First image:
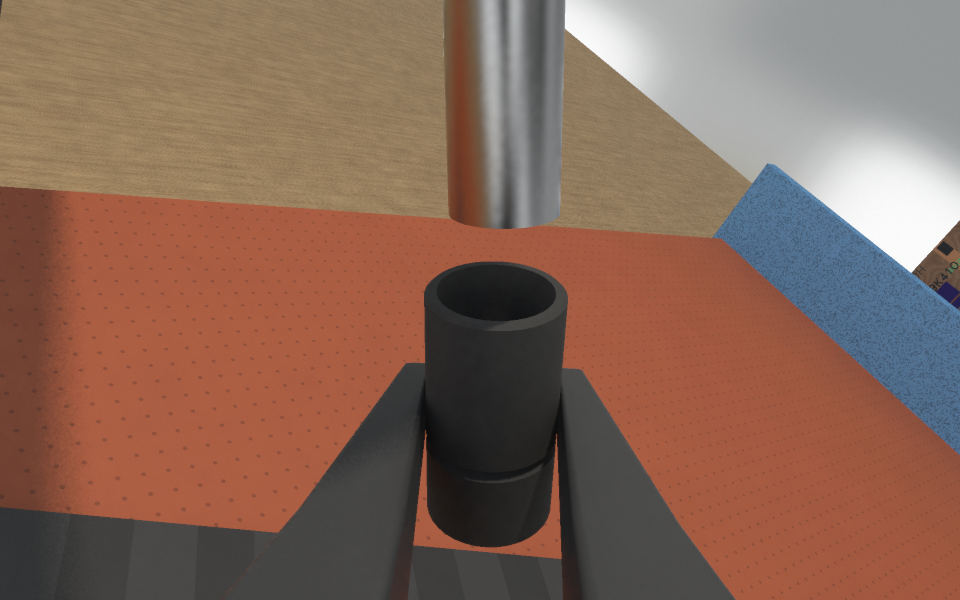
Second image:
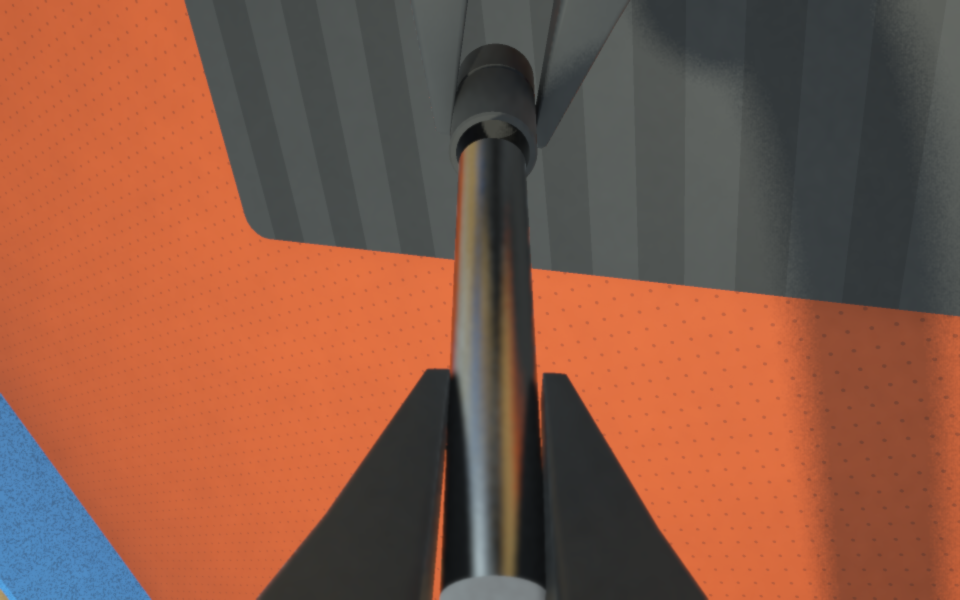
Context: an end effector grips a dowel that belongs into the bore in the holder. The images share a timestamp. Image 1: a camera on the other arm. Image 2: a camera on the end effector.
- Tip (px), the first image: (504, 212)
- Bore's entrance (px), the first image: (496, 291)
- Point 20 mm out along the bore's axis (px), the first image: (502, 108)
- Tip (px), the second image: (492, 166)
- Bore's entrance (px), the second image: (493, 153)
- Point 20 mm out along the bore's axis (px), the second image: (490, 217)
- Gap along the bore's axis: 11 mm
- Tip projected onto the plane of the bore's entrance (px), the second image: (493, 134)
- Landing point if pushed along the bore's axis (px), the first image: (500, 307)

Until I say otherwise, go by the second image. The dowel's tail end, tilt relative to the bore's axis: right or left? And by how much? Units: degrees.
Right, 1°

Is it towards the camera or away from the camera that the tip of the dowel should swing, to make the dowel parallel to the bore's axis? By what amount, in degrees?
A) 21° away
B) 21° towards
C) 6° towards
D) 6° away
D

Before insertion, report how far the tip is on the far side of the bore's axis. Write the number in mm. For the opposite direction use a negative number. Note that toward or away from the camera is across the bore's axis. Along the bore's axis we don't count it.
-4

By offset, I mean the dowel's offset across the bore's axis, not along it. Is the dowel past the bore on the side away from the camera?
No
